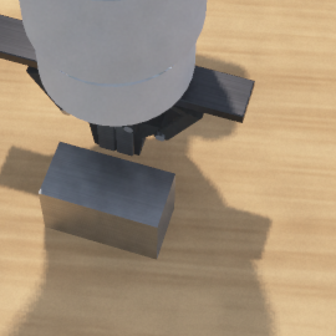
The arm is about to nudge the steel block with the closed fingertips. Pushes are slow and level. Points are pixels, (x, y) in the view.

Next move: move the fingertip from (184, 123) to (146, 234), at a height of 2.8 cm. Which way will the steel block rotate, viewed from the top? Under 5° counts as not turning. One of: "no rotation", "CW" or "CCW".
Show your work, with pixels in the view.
In the view, it goes mostly down.
The center of mass is at (108, 200). Projected to the push's height, it's at (107, 190).
The push's line passes right of the center of mass.
Pushing down, right of the center of mass, turns it clockwise.
Answer: CW
